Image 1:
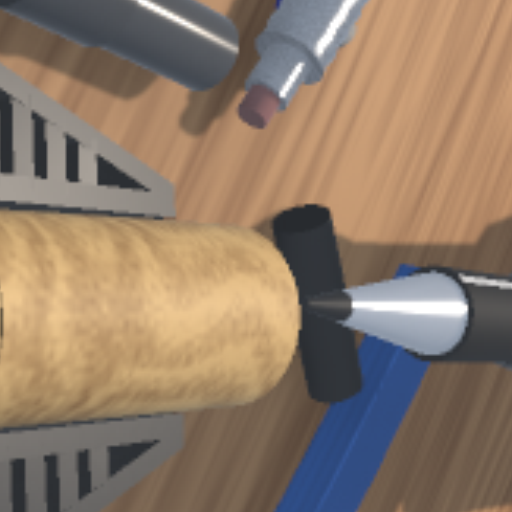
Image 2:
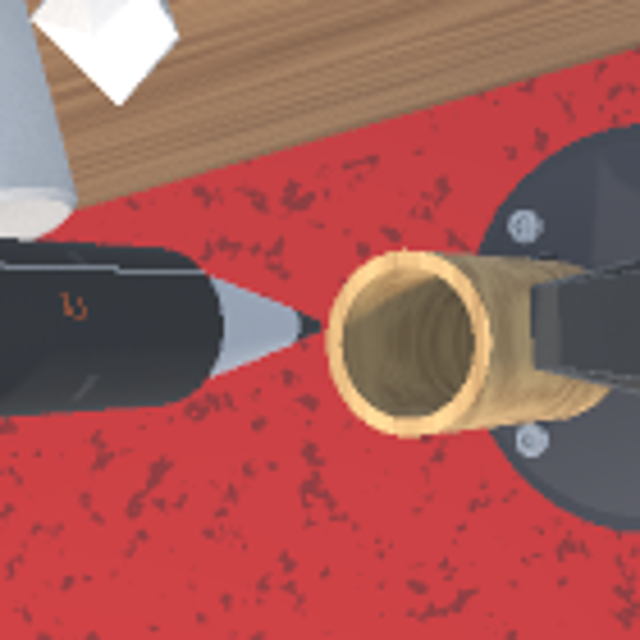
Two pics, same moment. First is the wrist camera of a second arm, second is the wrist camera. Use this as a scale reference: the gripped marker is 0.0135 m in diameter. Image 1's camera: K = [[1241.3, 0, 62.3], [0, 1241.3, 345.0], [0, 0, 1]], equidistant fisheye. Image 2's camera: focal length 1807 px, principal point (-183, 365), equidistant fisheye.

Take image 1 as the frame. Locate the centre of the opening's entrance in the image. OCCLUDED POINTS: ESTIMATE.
(226, 315)

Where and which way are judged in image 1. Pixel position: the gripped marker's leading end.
(304, 303)

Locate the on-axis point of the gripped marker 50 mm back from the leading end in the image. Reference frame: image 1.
(495, 318)

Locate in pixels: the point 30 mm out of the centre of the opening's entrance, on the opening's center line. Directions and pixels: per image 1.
(375, 314)

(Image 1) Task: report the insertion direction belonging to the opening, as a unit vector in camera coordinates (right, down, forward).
[-0.73, 0.03, -0.68]

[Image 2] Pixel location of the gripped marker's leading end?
(316, 326)

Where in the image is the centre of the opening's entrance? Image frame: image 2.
(407, 343)

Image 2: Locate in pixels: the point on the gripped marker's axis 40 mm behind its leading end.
(92, 327)

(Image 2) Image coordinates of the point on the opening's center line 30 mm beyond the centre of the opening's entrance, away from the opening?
(262, 346)

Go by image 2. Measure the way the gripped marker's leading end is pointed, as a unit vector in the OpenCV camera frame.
[0.68, -0.02, 0.73]

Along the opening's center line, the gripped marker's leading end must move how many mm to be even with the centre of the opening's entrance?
17.2 mm

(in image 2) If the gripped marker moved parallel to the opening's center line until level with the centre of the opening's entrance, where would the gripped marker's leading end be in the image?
(394, 325)

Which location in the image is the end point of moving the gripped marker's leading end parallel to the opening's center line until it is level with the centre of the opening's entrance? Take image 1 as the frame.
(212, 303)

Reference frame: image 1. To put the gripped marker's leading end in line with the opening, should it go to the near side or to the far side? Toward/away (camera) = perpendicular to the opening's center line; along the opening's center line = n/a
near side

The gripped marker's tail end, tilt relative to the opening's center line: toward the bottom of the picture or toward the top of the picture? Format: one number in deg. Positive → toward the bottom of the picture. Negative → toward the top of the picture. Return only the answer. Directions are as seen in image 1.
2.6

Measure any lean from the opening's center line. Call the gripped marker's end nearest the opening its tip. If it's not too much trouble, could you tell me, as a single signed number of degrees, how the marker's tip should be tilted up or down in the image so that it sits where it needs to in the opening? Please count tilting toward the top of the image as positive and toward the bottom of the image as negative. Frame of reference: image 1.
-2.6°

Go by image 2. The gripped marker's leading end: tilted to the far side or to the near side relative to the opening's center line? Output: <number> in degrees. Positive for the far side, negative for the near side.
2.6

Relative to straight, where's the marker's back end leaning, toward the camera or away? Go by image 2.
It's leaning toward the camera.
